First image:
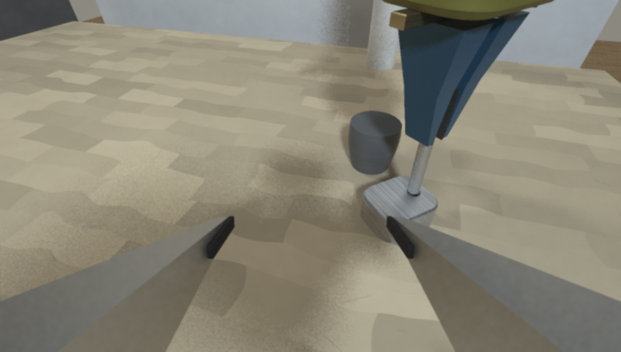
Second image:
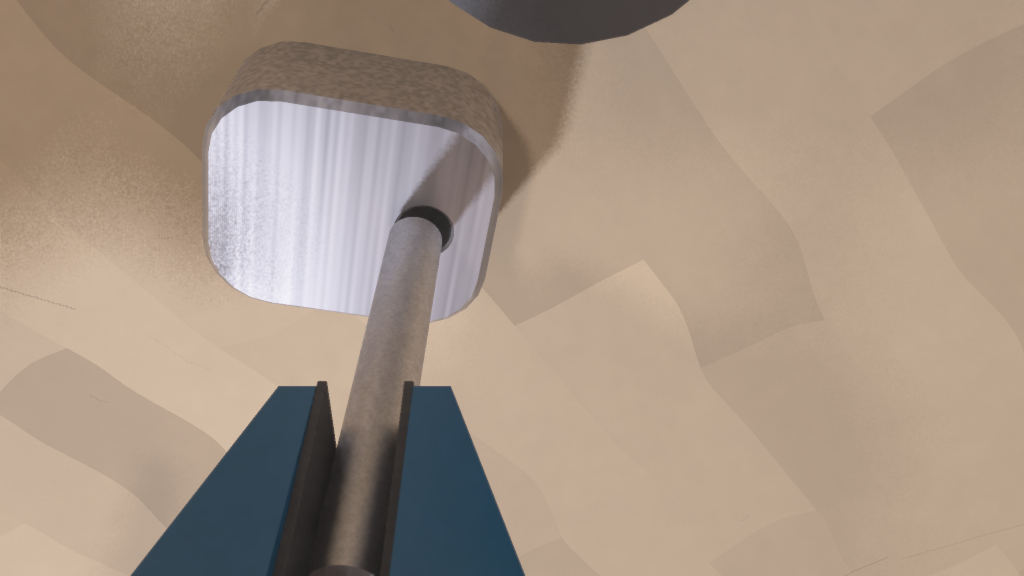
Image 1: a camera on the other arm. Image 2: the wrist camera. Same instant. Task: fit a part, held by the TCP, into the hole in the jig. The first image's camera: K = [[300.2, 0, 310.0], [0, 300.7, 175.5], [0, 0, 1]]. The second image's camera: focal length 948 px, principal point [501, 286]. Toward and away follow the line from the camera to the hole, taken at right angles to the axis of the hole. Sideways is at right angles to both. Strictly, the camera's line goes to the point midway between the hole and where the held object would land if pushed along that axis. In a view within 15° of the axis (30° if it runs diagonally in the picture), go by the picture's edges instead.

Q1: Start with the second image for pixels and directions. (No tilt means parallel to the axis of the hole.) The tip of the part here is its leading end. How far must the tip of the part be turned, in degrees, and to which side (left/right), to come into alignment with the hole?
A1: 2 degrees, left
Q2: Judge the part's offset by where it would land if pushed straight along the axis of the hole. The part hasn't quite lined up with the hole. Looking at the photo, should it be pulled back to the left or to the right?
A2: It should be pulled back to the right.
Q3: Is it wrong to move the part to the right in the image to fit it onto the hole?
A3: No
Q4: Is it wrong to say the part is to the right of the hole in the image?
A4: Yes
